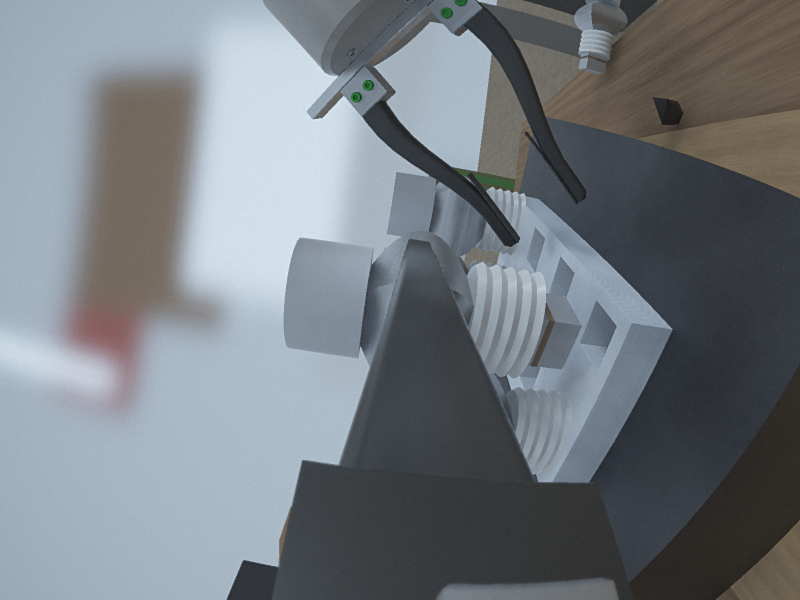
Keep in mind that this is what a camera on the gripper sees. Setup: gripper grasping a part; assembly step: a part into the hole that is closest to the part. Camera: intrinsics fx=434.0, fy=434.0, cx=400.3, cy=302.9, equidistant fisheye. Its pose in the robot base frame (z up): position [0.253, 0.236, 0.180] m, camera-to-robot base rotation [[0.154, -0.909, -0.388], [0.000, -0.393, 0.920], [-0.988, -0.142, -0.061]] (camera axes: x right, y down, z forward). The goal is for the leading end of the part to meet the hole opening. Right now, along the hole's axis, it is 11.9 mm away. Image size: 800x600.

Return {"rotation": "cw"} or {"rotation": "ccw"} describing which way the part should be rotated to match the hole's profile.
{"rotation": "ccw"}
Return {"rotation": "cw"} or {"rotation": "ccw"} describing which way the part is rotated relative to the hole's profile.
{"rotation": "cw"}
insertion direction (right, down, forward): [0.99, 0.14, 0.06]
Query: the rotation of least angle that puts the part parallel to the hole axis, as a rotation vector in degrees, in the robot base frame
[0, 0, 0]
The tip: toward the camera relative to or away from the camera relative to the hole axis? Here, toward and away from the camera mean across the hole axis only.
away
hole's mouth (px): (596, 335)
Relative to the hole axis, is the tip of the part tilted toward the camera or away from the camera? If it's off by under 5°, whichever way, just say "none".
none
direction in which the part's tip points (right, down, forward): [0.99, 0.14, 0.06]
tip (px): (565, 332)
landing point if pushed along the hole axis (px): (594, 336)
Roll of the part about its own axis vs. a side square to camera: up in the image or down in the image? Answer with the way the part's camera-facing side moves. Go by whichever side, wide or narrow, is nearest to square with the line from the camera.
down
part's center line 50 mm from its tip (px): (426, 312)
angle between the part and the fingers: 90.0°
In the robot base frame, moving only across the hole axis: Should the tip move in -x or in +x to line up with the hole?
+x
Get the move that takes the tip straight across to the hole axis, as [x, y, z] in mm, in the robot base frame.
[1.3, -1.7, 0.0]
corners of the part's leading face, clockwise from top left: (566, 298), (582, 326), (563, 367), (550, 337)
